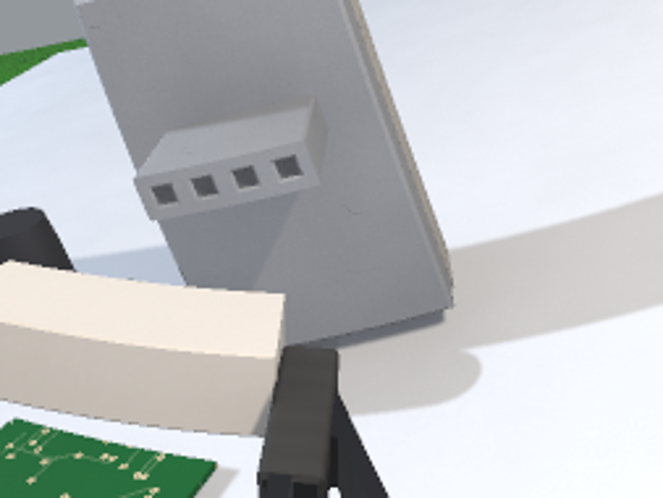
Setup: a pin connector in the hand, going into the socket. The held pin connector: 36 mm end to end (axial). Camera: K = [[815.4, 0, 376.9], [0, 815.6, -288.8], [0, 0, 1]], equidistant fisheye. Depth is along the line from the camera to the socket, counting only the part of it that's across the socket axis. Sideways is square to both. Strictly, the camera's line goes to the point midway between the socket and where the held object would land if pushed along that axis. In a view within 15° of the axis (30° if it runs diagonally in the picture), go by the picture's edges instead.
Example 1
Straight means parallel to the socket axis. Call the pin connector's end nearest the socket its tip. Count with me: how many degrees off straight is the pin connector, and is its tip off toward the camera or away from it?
18 degrees, away from the camera.
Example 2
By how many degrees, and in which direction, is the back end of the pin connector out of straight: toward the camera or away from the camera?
18°, toward the camera
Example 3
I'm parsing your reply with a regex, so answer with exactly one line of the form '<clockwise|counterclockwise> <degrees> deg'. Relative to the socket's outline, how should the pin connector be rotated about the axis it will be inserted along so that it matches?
counterclockwise 20 deg
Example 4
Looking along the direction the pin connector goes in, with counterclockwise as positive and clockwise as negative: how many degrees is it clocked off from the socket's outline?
-20°
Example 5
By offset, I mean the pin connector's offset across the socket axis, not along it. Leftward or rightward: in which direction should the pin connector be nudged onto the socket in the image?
Rightward
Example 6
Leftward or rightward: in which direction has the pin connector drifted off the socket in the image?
Leftward
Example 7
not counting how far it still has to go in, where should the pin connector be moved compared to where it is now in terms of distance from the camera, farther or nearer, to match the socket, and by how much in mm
farther, 2 mm
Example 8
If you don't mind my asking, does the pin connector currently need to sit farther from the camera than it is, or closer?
farther
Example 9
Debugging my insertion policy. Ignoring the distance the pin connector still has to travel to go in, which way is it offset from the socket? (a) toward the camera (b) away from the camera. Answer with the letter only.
a
